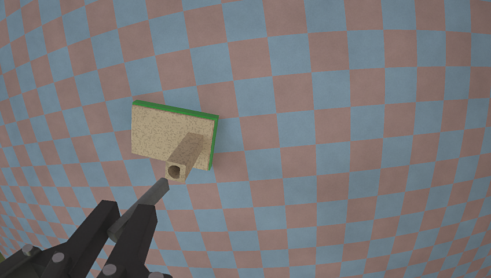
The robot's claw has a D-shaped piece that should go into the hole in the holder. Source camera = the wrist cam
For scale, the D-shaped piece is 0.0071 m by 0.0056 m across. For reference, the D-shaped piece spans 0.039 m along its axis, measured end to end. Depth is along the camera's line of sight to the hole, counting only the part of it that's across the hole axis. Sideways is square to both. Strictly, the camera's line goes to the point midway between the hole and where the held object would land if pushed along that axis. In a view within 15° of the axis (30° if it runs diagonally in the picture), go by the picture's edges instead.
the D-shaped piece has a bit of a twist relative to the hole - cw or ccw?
ccw
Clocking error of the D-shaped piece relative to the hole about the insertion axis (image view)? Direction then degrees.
CCW 9 deg
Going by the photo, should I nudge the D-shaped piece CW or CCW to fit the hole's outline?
Nudge it 9° CW.
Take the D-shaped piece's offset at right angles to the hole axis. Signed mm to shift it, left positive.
-1.0 mm
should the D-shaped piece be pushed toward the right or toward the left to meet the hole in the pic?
toward the right
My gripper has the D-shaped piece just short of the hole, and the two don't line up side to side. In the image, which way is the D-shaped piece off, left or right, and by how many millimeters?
Left, 1.0 mm
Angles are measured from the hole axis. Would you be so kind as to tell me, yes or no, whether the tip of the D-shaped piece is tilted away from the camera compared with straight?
No
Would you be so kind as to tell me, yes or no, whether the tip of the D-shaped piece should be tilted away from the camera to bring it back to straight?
Yes
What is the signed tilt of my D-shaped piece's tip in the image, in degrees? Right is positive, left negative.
10°
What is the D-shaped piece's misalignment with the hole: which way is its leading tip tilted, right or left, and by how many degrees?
Right, 10 degrees
